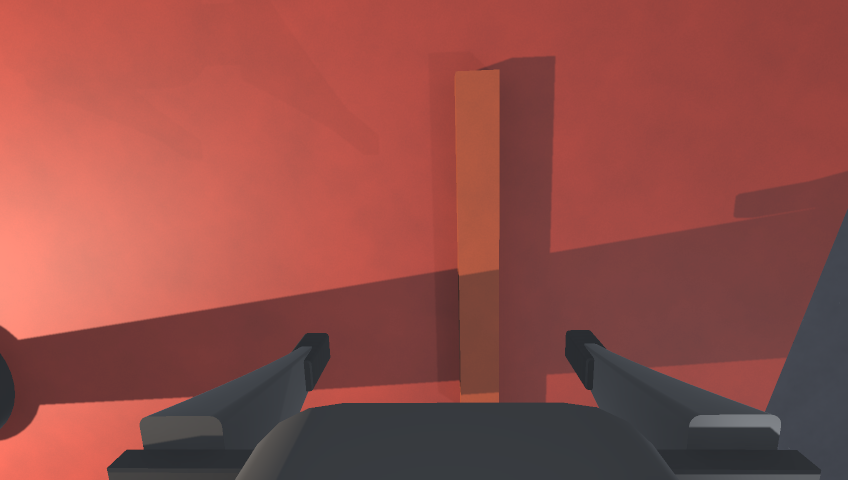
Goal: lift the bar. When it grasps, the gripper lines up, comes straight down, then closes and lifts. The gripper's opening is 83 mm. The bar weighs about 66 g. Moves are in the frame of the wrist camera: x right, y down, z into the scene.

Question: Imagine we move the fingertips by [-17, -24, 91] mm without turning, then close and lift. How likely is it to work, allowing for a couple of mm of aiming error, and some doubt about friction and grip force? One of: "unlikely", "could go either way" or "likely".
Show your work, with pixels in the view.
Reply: Open fingertips: [335, 264] and [479, 262]
Their height above the table: 8 mm
Way in: a finger hits the bar at [496, 257].
Answer: unlikely

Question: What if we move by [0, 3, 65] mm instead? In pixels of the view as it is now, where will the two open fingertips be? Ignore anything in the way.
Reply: [357, 320] and [521, 318]

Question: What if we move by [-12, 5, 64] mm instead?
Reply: [334, 324] and [497, 322]

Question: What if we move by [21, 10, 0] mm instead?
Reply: [387, 374] and [623, 372]

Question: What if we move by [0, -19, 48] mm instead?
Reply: [352, 279] and [530, 276]

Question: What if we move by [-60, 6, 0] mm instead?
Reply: [163, 363] and [394, 361]

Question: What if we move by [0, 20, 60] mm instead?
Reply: [356, 356] and [523, 354]

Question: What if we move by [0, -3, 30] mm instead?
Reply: [345, 321] and [540, 319]
